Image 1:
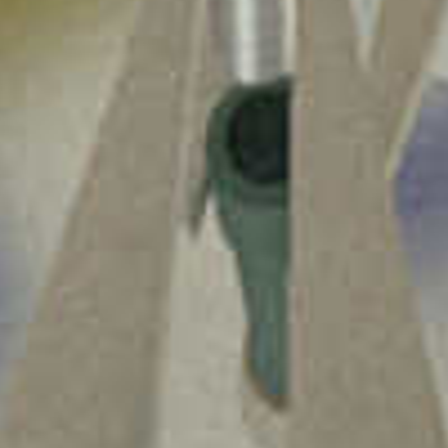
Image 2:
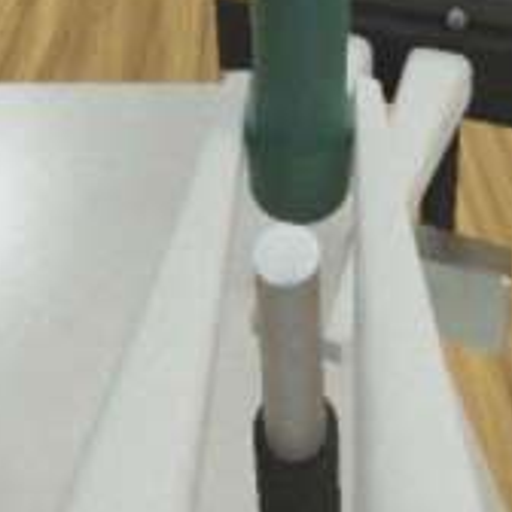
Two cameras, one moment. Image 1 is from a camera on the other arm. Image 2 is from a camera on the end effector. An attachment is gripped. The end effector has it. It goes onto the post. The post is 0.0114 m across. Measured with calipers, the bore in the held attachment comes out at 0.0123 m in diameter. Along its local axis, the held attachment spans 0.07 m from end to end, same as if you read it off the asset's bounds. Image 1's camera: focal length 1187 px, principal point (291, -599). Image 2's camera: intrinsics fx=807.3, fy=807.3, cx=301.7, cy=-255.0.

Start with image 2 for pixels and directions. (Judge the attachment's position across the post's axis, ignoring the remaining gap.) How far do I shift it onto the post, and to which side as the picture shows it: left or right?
3 mm to the left

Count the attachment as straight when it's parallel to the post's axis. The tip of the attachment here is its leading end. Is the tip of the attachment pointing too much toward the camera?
No

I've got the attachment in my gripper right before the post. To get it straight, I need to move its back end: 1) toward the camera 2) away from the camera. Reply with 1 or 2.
2

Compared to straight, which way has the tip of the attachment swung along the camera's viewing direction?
Away from the camera

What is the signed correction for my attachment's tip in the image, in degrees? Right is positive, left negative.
2°

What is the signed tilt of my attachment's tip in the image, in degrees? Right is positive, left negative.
-2°

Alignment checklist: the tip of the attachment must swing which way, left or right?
right

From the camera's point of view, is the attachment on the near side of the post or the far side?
The far side.
